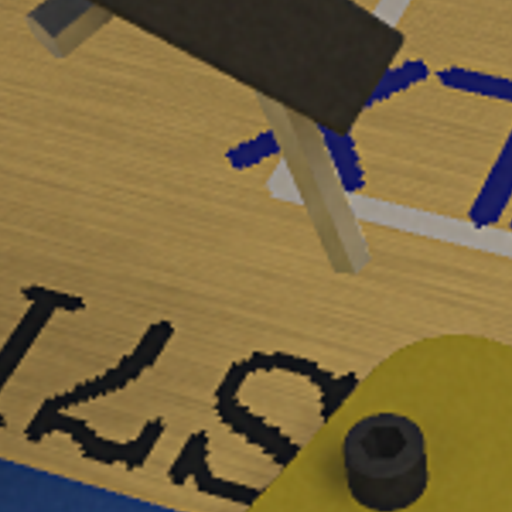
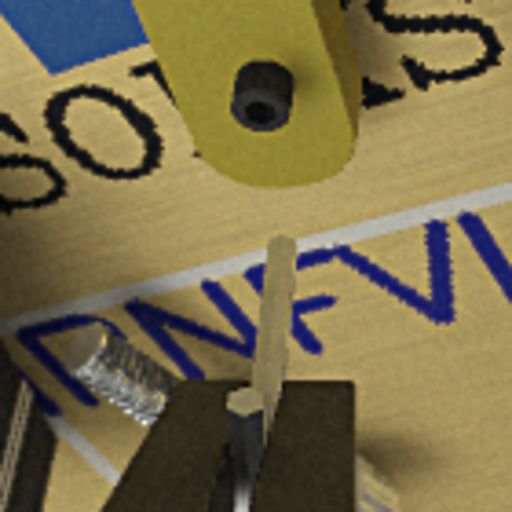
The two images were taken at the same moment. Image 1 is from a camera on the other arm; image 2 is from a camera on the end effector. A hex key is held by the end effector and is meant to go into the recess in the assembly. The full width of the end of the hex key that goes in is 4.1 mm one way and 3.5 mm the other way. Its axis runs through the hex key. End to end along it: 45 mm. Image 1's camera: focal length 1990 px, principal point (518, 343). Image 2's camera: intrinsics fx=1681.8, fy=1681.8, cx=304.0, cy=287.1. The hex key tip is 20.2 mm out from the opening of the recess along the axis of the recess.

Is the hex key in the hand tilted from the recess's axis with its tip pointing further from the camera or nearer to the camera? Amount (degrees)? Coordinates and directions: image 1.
4.7° further

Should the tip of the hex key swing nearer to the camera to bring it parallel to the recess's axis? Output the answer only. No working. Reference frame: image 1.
Yes

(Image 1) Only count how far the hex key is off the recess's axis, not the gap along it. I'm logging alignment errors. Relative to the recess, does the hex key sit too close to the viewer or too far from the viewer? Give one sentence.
It sits too far from the viewer.

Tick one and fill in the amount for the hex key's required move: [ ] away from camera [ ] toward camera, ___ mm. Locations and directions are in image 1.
Toward camera, 5.5 mm

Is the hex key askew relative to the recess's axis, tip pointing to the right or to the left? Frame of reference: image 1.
Right

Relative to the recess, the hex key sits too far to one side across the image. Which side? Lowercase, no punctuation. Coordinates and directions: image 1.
left

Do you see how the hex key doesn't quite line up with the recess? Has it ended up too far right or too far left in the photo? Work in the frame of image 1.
It's ended up too far left.

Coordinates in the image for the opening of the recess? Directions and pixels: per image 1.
(383, 442)

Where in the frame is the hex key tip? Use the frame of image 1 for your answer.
(351, 259)

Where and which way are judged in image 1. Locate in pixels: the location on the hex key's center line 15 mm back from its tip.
(306, 154)

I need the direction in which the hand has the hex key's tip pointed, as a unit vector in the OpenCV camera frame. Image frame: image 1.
[0.18, 0.55, 0.81]

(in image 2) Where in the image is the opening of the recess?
(260, 113)

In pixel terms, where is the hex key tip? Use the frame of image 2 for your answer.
(283, 245)

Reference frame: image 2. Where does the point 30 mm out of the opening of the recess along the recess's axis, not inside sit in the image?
(232, 292)

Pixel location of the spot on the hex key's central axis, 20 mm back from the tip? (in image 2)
(270, 355)

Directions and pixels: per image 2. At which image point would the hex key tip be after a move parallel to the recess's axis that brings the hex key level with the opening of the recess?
(298, 128)

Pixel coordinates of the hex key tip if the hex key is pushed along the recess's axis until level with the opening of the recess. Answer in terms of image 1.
(369, 399)

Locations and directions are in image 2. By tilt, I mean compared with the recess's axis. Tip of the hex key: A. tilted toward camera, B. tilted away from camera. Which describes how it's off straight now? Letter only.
B

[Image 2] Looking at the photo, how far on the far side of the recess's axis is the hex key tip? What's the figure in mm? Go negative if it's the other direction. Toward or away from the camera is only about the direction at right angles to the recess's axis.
1.8

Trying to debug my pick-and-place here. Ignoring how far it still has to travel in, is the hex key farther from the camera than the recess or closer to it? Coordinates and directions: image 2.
Farther
